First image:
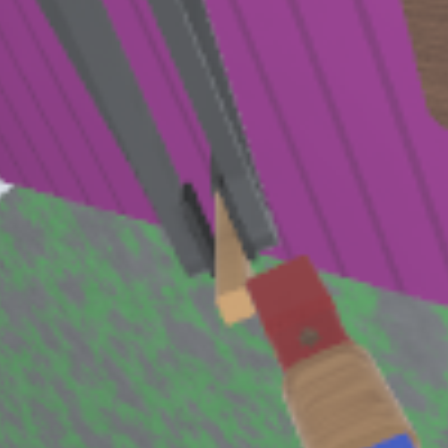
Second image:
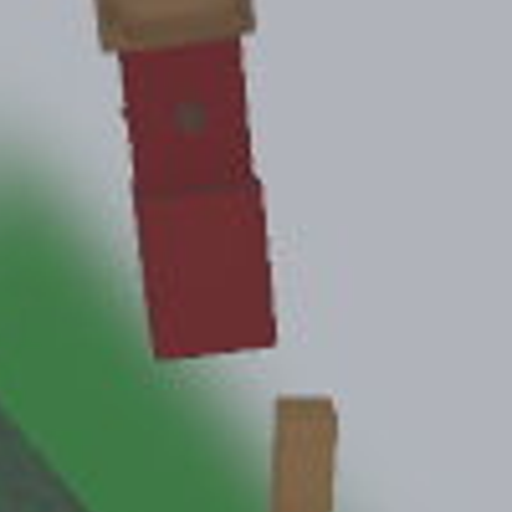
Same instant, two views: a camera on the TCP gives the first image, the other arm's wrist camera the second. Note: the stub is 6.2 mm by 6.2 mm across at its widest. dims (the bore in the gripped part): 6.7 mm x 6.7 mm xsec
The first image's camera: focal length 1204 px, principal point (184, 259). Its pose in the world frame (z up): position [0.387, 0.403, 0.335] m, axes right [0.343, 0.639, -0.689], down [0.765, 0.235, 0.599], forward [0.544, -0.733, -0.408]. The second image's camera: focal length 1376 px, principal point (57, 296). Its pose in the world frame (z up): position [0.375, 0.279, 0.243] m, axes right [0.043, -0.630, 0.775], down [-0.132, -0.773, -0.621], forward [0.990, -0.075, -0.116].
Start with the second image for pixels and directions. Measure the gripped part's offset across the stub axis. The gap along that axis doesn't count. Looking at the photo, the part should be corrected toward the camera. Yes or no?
No
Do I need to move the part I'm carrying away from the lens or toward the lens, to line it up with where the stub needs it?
I need to move it away from the lens.
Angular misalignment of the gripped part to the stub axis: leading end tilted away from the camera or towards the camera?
towards
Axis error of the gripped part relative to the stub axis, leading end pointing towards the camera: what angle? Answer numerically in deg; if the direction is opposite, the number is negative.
4
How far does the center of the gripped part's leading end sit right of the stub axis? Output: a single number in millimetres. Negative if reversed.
-10
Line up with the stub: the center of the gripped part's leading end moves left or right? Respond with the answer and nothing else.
right
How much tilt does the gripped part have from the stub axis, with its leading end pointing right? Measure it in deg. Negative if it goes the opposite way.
8
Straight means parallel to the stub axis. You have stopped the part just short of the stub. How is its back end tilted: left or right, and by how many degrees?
Left, 8°
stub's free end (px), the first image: (235, 306)
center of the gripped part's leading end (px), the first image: (287, 293)
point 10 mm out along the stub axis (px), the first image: (236, 329)
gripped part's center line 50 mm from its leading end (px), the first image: (359, 443)
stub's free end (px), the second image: (306, 408)
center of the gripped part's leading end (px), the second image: (210, 337)
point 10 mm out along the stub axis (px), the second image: (312, 322)
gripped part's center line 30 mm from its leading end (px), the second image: (179, 50)
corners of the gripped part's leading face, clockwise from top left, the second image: (147, 328), (261, 313), (279, 347), (155, 363)
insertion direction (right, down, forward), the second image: [0.00, 0.94, 0.34]
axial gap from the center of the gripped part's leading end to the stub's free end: 9 mm
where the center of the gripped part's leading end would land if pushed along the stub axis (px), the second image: (207, 419)
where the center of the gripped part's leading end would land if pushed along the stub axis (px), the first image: (284, 273)
